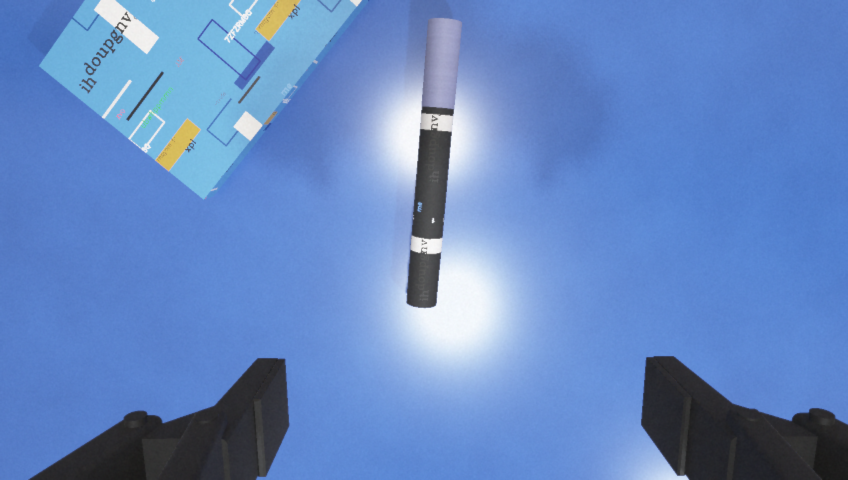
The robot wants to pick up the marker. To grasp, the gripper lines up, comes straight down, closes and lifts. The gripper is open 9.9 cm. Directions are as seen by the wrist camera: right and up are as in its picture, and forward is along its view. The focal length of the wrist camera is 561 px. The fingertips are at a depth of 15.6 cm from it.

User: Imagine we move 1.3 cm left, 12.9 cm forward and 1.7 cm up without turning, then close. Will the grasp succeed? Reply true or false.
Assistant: false

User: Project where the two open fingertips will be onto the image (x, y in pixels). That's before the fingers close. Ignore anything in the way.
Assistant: (324, 289) and (518, 288)

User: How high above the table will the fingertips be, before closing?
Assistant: 1.4 cm

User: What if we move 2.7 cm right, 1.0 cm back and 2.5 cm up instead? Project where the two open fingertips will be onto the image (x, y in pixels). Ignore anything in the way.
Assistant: (381, 308) and (761, 306)

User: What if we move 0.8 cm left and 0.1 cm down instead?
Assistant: (259, 397) and (614, 396)

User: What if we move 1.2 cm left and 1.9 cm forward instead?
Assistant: (262, 376) and (579, 374)

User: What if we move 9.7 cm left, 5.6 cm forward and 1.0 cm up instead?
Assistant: (68, 326) and (328, 325)
